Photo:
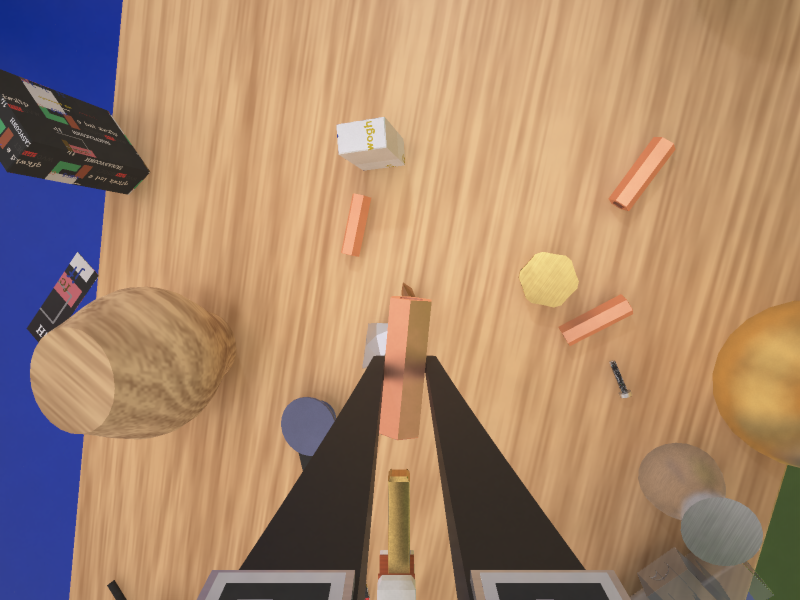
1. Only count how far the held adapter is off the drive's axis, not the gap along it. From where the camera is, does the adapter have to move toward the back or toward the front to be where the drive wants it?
front
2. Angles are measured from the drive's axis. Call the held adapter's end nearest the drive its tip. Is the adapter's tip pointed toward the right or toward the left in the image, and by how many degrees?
Toward the left, 5.1°
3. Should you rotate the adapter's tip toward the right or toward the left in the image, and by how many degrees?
Toward the right, 5.1°
